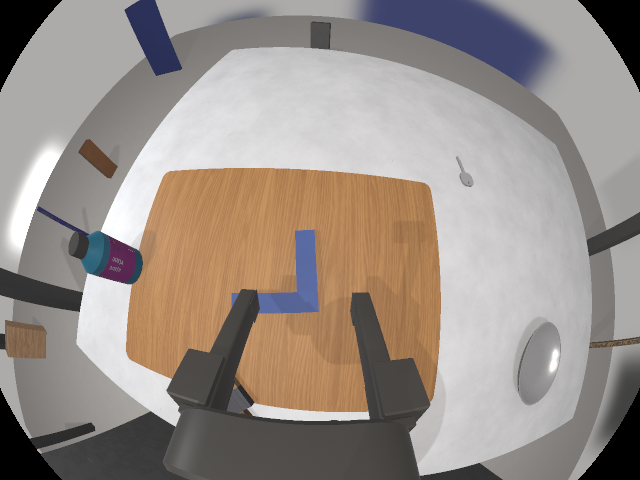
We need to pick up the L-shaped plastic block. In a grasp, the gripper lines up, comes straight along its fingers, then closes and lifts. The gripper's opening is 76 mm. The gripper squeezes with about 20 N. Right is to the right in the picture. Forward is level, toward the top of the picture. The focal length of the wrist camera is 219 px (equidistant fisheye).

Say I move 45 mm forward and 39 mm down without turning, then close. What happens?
It's held firmly, and lifts cleanly.

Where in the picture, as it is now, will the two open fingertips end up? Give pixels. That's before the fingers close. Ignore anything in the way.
[270, 257] and [343, 259]
